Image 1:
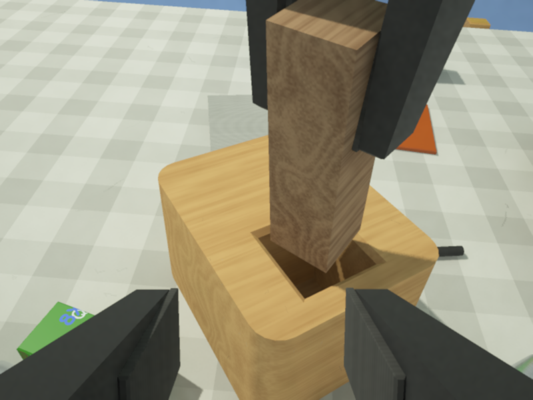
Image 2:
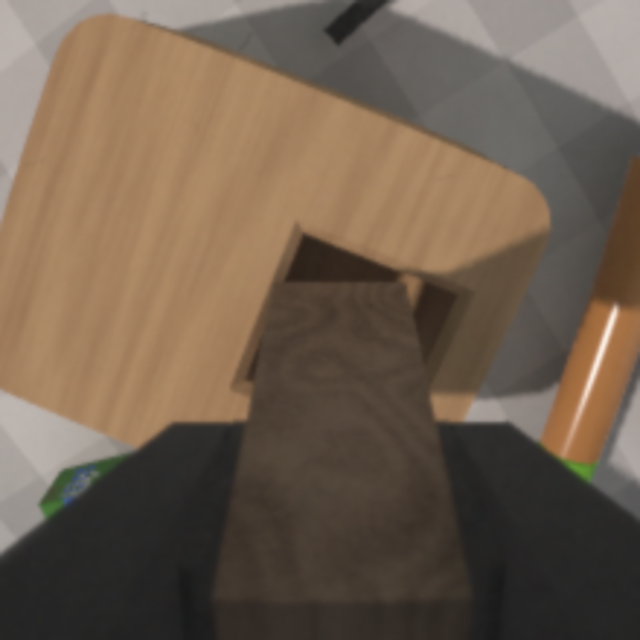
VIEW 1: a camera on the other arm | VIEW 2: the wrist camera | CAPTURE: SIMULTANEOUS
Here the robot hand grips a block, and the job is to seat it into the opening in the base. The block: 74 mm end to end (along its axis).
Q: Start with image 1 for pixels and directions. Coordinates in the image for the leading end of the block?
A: x=315, y=234
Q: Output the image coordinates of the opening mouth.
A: x=316, y=246
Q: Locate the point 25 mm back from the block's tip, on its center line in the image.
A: x=320, y=181
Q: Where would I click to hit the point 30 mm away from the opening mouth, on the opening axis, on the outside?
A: x=329, y=176
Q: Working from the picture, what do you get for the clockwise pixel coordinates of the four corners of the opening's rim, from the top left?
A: x=258, y=234, x=325, y=207, x=377, y=260, x=305, y=295
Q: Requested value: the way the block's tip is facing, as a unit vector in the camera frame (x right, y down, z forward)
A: [0.02, 0.68, 0.73]
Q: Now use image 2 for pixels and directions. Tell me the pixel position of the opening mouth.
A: x=349, y=341
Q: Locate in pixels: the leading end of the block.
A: x=339, y=341
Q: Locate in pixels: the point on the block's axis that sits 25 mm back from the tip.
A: x=340, y=416
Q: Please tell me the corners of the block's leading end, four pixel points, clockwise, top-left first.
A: x=274, y=281, x=405, y=281, x=402, y=397, x=277, y=397
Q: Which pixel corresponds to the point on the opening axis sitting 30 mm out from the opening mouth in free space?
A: x=352, y=411
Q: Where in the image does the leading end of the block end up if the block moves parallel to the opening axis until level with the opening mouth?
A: x=339, y=335
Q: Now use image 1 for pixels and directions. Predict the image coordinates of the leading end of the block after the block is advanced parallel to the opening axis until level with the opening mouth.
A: x=314, y=242
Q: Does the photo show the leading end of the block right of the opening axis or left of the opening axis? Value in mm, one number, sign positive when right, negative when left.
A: -1.0
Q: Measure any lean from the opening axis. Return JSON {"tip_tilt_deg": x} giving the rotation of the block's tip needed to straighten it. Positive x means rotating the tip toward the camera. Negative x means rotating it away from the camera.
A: {"tip_tilt_deg": 6}
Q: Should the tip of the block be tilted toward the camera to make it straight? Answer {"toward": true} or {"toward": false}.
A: {"toward": true}
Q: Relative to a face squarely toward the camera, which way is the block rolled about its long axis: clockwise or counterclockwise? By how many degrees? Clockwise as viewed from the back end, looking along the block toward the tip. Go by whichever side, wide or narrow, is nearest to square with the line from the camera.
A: 29 deg clockwise
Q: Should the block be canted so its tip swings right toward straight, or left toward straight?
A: Left
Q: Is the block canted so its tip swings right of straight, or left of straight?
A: Right
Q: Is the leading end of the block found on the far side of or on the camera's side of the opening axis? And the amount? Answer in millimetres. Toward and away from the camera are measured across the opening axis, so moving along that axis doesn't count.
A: 1.9 mm to the far side
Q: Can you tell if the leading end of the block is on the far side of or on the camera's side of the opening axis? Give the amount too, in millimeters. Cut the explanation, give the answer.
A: 1.9 mm to the far side
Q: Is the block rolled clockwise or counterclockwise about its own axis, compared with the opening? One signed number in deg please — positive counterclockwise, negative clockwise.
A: 22
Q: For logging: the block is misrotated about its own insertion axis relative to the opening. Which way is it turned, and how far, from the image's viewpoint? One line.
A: counterclockwise 22 degrees
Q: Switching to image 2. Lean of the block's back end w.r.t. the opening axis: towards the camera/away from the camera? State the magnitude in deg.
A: 6 deg away
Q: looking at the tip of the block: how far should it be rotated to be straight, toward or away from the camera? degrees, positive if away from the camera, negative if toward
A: +6°
